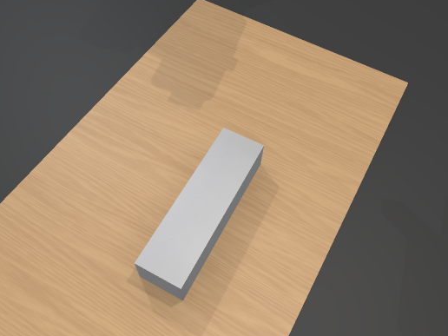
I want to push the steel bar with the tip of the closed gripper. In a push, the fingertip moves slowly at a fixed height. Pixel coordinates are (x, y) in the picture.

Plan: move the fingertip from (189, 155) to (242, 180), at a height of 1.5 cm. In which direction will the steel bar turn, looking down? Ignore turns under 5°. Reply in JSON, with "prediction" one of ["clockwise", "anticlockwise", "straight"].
{"prediction": "clockwise"}

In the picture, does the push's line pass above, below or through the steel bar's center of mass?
Above it
